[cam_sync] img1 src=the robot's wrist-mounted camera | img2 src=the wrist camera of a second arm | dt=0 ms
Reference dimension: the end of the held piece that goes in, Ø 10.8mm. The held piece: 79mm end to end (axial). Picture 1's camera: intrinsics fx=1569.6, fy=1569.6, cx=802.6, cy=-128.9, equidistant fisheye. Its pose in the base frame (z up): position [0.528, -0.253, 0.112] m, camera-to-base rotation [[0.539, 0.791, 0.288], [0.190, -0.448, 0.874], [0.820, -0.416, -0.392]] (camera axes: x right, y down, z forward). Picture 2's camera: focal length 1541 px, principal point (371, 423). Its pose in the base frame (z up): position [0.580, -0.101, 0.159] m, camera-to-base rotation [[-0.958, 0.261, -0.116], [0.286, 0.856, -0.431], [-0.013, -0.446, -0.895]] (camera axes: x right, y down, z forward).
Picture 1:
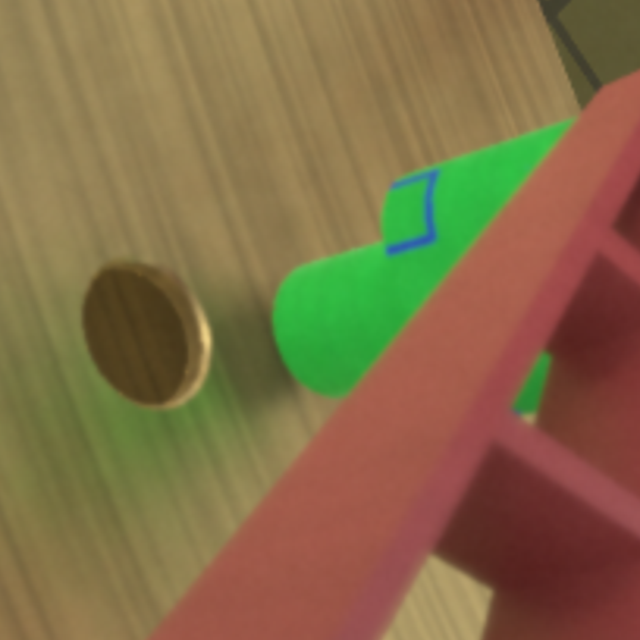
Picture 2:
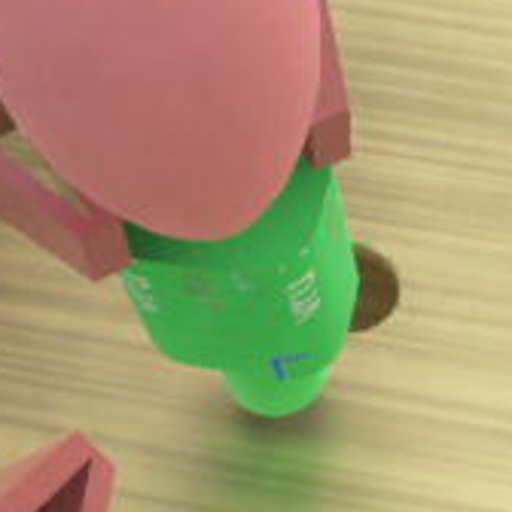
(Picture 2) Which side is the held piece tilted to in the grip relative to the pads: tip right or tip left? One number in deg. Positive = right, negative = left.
5.5
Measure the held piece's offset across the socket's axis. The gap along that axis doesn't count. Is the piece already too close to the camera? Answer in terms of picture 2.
Yes
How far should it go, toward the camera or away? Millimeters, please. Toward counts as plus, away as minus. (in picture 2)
-11.5 mm
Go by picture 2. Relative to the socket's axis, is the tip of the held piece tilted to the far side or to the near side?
far side
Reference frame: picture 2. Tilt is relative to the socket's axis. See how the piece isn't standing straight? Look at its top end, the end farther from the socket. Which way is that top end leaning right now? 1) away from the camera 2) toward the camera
2
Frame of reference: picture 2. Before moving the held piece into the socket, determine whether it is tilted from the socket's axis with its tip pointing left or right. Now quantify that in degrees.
5.3 deg right
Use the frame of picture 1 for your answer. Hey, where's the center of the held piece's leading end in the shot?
(319, 331)
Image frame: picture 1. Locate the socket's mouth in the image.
(147, 331)
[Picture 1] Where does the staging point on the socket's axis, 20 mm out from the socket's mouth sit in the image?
(317, 261)
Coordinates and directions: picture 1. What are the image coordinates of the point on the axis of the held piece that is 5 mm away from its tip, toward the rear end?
(366, 319)
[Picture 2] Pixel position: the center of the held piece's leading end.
(277, 369)
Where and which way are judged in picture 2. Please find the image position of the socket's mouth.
(347, 286)
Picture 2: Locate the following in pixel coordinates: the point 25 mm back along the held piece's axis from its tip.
(232, 246)
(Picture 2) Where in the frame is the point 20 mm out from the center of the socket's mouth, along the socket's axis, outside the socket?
(342, 176)
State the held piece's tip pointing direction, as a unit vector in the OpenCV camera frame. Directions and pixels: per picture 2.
[0.10, 0.39, 0.91]
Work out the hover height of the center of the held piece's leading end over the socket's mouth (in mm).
3.8
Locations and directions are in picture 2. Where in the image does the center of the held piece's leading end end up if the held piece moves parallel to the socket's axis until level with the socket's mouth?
(279, 387)
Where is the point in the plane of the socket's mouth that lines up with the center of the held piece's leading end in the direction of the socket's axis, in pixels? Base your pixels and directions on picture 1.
(289, 343)
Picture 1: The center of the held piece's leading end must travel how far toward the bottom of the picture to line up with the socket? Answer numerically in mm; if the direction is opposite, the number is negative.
-4.8
